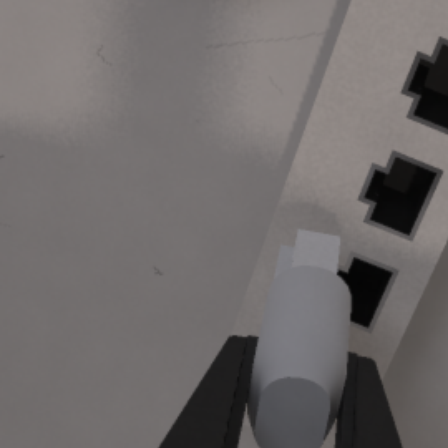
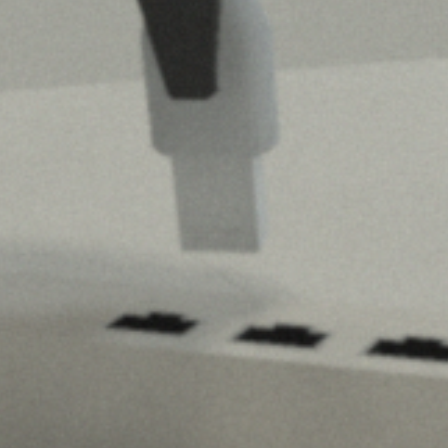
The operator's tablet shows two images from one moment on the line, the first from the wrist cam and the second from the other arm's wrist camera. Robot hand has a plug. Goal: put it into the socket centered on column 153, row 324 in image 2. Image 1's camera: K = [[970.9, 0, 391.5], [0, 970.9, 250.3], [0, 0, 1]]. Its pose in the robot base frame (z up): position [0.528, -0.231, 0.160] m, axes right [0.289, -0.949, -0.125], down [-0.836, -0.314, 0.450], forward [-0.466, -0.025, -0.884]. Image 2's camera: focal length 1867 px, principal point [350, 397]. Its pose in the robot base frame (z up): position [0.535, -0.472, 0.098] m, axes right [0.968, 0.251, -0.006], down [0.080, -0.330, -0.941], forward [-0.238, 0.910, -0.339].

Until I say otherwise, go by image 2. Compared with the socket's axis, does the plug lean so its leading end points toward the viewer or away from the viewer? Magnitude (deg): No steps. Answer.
7.0° away
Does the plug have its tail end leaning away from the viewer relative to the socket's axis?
no
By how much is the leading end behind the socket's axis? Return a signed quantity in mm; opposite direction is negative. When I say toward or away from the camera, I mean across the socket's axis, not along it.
5.3
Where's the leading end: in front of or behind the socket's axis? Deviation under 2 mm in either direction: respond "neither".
behind
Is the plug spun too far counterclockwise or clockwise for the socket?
Counterclockwise
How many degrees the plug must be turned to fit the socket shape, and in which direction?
9.1° clockwise
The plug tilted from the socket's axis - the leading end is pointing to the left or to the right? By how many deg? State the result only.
3.5° right
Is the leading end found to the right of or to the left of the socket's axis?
right
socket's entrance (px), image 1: [361, 293]
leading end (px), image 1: [313, 263]
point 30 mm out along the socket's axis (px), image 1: [329, 395]
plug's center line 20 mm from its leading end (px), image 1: [303, 337]
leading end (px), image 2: [225, 244]
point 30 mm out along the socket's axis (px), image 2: [143, 116]
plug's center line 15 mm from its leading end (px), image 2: [216, 145]
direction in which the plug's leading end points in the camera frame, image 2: [0.05, 0.89, 0.46]
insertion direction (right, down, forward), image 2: [0.01, 0.94, 0.34]
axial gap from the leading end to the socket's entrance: 10.2 mm
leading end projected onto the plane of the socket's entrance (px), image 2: [227, 311]
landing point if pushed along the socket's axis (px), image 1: [325, 235]
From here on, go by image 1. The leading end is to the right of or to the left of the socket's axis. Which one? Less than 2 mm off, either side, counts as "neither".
left
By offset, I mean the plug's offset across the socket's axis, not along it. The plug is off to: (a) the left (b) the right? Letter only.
a
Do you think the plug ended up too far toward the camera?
Yes
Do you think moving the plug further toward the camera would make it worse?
Yes
